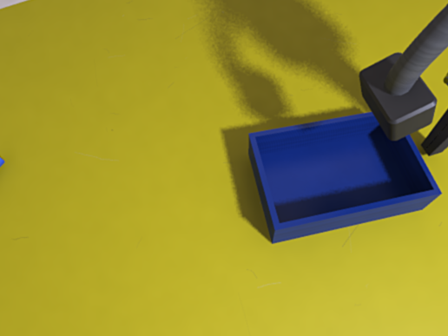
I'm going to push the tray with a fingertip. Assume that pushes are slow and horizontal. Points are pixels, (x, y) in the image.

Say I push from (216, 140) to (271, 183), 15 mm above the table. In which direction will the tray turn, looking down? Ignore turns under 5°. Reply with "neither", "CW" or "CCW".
CCW
